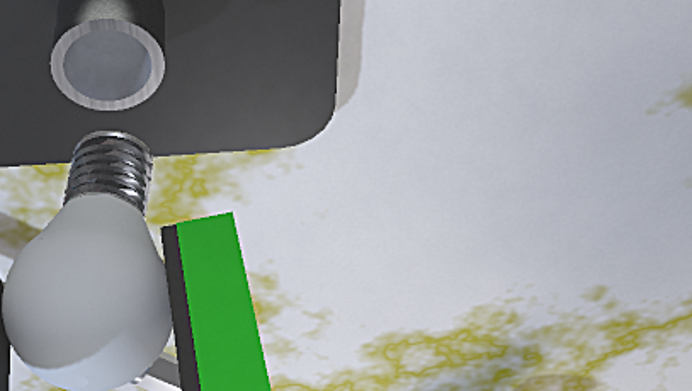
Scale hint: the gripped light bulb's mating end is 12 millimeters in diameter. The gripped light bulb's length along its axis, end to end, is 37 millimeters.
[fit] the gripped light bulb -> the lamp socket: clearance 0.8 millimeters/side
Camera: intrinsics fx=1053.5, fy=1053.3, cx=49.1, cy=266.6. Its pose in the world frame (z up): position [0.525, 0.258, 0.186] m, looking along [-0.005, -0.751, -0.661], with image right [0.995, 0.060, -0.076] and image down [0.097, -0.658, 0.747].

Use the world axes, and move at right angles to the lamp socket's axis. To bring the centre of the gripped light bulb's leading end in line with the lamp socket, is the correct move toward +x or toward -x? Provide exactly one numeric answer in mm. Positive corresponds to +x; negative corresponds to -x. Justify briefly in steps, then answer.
Move to the right ≈ -1.7 mm, along [1.00, 0.06, 0.00]
Move further from the camera ≈ -4.4 mm, along [0.06, -1.00, 0.00]
x: -1.7 × 1.0 + -4.4 × 0.06 = -2.0 mm
Answer: -2.0

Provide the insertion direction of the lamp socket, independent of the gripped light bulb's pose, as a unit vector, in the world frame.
[0.00, 0.00, -1.00]

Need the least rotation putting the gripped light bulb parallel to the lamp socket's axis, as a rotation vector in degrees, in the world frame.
[-8, 4, 0]

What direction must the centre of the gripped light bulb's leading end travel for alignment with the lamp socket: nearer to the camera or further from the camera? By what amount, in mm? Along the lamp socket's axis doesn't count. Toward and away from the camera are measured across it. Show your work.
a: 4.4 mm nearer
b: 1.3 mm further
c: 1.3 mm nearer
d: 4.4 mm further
Leading end at (113, 155), lamp socket at (107, 66)
Gap along the axis ≈ 15.1 mm
Pushed straight in, it lands at (117, 89)
Its miss has a component of 22.7 px further from the camera
Scale that way ≈ 5.18 px/mm
Offset = 22.7 / 5.18 = 4.4 mm
Answer: a

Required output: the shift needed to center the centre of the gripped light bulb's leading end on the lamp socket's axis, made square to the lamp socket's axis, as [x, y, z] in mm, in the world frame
[-1.9, 4.3, 0.0]

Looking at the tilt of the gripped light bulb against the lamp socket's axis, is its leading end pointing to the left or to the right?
right

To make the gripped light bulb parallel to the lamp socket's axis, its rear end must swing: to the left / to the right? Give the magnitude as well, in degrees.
right, 5 degrees

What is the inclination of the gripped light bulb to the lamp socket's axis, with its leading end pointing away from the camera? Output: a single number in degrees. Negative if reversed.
-8

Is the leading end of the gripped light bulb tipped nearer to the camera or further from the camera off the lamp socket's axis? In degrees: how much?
nearer, 8 degrees
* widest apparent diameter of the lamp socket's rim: 89 px
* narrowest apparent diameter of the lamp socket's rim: 71 px
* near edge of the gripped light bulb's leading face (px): (114, 129)
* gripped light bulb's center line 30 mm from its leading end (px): (84, 331)
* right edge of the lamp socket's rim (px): (151, 68)
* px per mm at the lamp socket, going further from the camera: 5.3
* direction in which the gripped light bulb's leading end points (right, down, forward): [0.16, -0.82, 0.55]
